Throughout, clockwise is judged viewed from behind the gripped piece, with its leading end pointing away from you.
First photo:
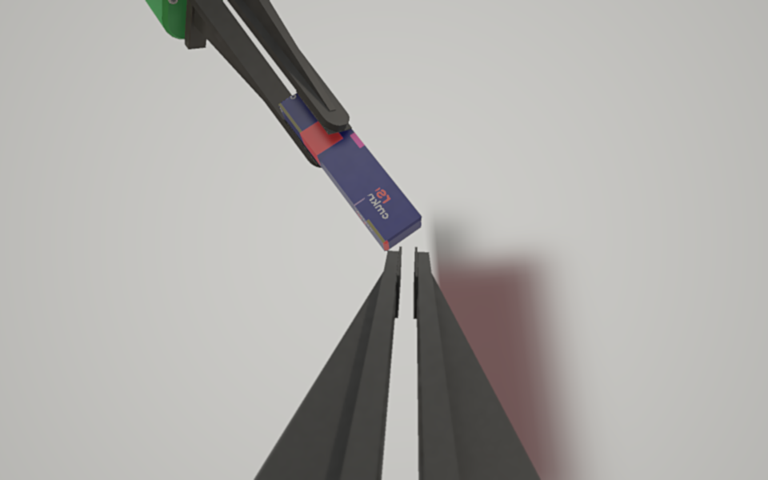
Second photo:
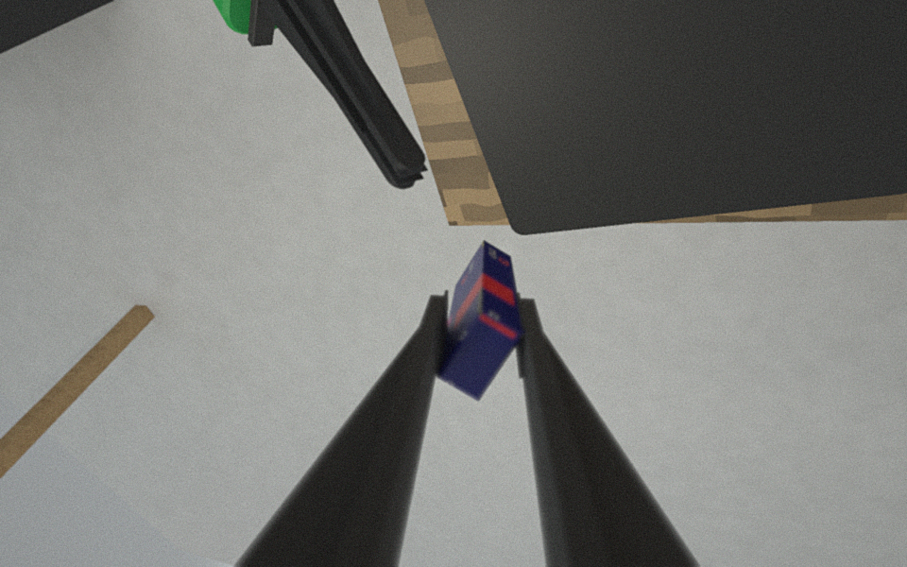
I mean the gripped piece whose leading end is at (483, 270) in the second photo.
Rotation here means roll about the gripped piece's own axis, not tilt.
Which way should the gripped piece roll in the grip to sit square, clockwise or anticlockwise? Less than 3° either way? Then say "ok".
Anticlockwise
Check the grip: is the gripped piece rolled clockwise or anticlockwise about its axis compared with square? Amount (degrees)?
30° clockwise
